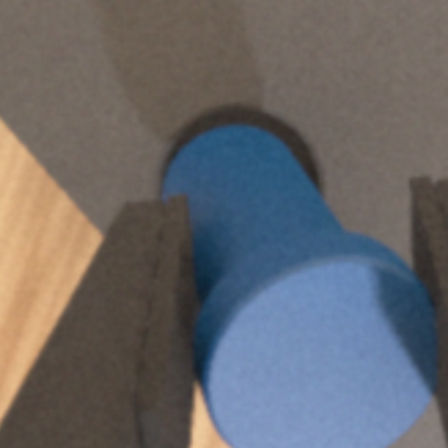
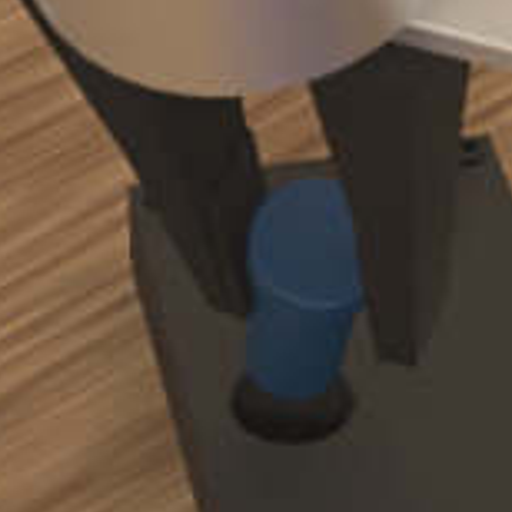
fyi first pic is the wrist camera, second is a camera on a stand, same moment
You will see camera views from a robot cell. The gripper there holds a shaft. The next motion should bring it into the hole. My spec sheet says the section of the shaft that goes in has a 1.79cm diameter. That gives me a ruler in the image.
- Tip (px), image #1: [232, 191]
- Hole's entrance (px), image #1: [239, 190]
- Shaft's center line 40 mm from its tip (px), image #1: [322, 360]
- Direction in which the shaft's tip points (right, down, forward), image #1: [-0.26, -0.42, 0.87]
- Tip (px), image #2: [293, 352]
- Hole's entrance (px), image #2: [291, 398]
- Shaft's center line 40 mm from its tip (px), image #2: [318, 247]
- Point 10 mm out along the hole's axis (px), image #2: [292, 358]
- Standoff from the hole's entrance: 10.2 mm
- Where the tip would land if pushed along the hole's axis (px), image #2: [292, 393]
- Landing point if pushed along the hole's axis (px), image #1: [235, 181]
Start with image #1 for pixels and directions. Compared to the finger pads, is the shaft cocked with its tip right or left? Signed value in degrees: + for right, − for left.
-14
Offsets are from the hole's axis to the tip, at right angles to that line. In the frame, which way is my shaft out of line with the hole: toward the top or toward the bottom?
top
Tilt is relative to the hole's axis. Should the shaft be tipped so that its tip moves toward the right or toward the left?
Its tip should move toward the right.
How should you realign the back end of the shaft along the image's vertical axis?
Tilt it up
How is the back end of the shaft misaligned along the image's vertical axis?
Tilted down
